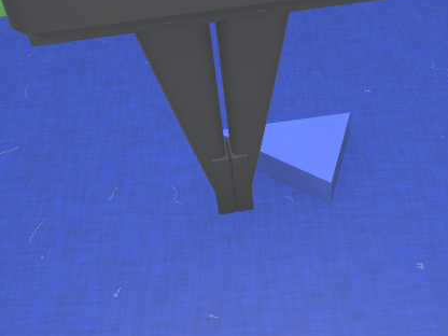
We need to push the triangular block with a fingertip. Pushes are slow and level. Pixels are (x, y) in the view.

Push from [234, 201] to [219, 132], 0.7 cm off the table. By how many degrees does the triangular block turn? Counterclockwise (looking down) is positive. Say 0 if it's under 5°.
-21
